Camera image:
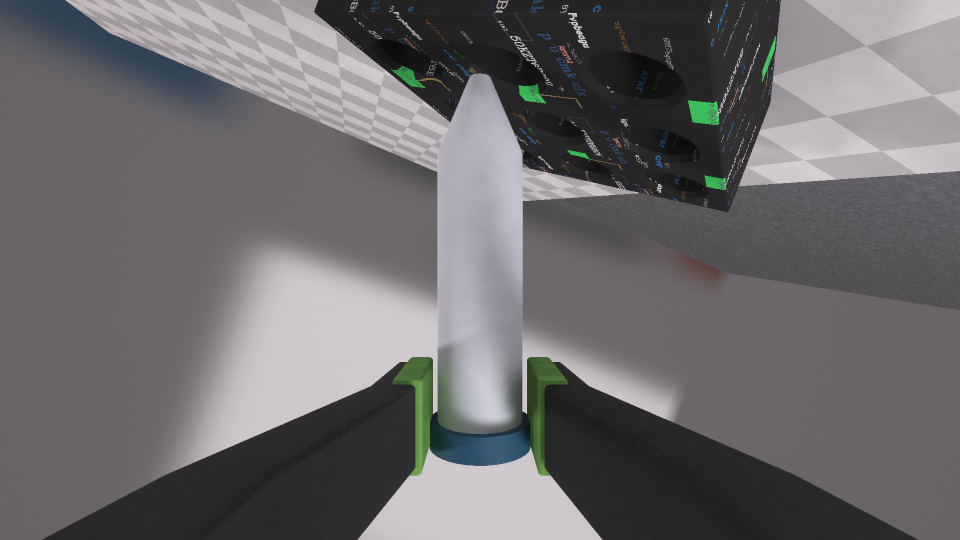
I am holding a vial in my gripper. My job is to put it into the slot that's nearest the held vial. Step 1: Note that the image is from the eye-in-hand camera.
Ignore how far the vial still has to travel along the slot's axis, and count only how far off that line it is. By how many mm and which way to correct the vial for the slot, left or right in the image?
5.7 mm right
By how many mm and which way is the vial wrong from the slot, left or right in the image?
5.7 mm left
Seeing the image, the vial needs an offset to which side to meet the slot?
The right
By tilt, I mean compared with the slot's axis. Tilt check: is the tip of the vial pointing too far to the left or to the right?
left
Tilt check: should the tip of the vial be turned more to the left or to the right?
right
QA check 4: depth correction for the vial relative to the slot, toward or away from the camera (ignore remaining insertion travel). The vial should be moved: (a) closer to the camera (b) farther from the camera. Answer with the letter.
b
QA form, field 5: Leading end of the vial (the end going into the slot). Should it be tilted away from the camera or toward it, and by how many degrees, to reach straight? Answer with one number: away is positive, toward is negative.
-4°
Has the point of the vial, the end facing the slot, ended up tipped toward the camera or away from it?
Away from it
